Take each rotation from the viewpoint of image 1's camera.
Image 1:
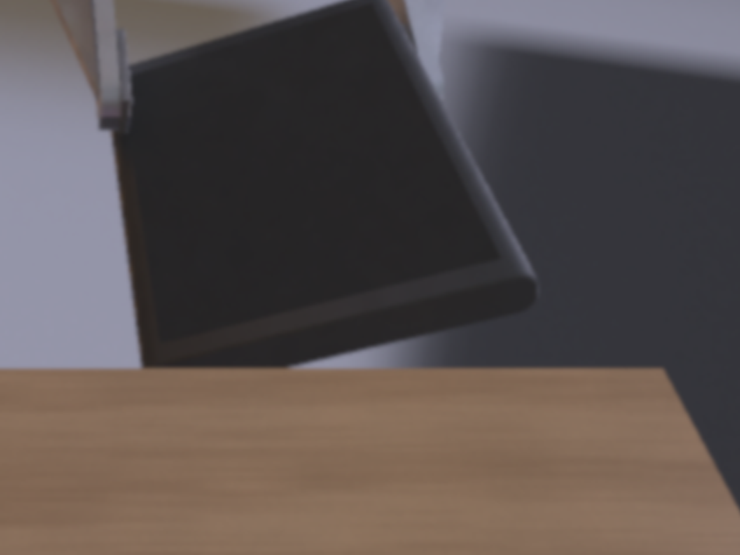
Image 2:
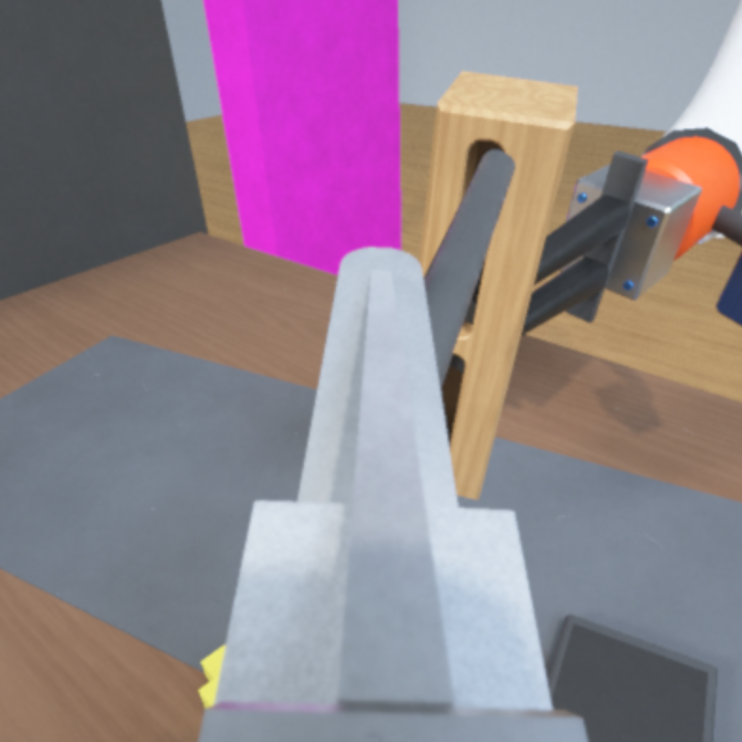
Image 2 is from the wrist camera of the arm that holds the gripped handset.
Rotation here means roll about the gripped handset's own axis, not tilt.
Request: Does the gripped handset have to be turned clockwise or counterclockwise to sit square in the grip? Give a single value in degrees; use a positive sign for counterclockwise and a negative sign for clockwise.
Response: -18
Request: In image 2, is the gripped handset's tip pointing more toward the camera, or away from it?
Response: Away
